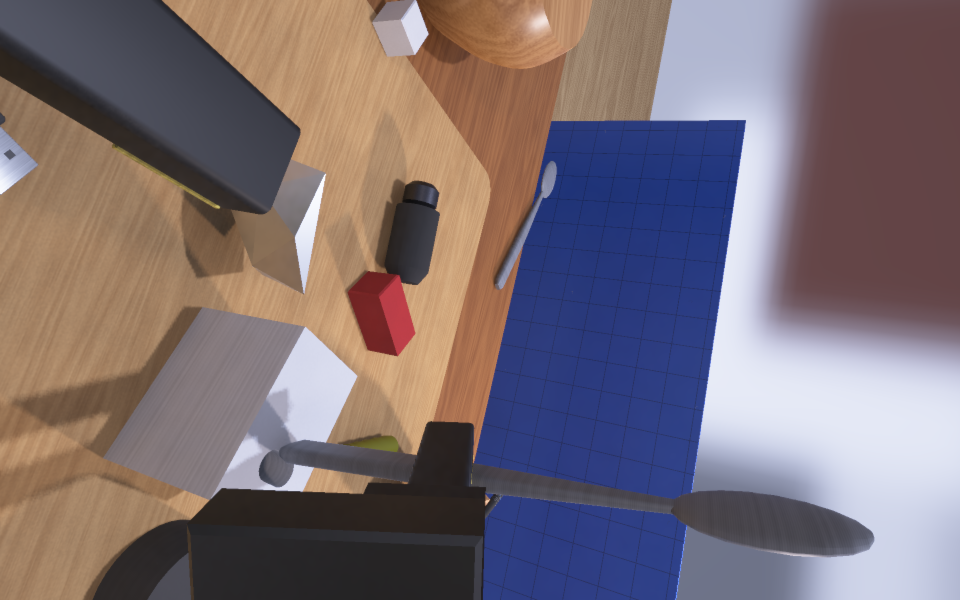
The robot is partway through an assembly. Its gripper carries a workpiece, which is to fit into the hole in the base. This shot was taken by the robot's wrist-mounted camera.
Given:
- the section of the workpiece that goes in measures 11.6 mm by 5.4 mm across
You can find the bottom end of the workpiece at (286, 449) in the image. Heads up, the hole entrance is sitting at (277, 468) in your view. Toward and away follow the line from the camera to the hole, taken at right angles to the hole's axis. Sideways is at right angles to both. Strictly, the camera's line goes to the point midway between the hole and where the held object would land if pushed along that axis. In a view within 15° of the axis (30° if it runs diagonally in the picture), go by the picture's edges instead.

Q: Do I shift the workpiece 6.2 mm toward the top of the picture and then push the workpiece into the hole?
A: Not yet. That move goes the wrong way. Tilt the workpiece's back end 7.0° toward the bottom of the picture, pivoting on its leading end. Roll it 37.5° clockwise, as seen from its back end. Move the workpiece 6.2 mm toward the bottom of the picture. Then slide it straight in.
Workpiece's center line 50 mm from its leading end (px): (427, 470)
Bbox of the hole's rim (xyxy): [258, 449, 293, 487]
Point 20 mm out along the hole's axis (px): (327, 485)
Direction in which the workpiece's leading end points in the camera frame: [-0.93, -0.02, 0.36]
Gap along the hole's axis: 0.7 mm
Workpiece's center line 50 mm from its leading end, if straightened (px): (420, 492)
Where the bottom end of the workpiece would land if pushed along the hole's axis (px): (284, 449)
